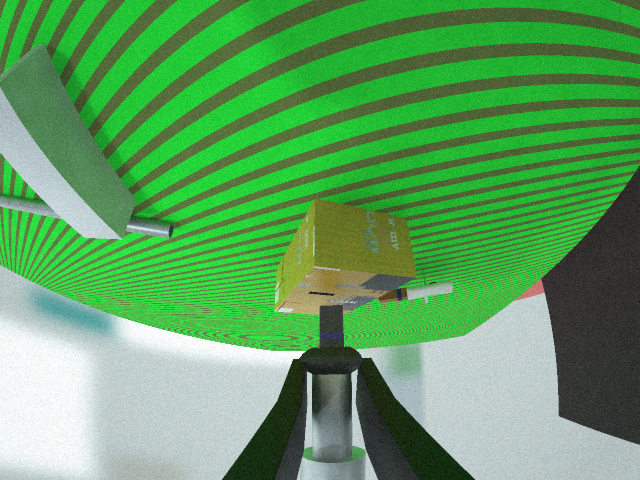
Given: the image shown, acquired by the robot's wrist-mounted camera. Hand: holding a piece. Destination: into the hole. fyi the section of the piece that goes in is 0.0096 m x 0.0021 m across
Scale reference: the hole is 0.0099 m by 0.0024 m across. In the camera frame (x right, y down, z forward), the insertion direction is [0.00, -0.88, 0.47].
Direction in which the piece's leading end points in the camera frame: [0.00, -0.88, 0.47]
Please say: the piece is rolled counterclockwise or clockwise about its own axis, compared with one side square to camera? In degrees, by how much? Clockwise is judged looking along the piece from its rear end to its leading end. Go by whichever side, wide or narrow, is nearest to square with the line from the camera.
6 degrees counterclockwise
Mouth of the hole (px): (321, 293)
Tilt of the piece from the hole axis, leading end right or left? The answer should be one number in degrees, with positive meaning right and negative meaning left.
0
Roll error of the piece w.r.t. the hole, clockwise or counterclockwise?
Counterclockwise
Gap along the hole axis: 3 mm
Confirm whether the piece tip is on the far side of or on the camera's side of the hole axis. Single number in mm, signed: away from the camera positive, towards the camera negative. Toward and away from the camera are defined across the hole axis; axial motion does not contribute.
7
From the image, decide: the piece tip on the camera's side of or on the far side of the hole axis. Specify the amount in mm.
7 mm to the far side
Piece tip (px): (331, 305)
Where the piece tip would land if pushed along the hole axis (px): (331, 298)
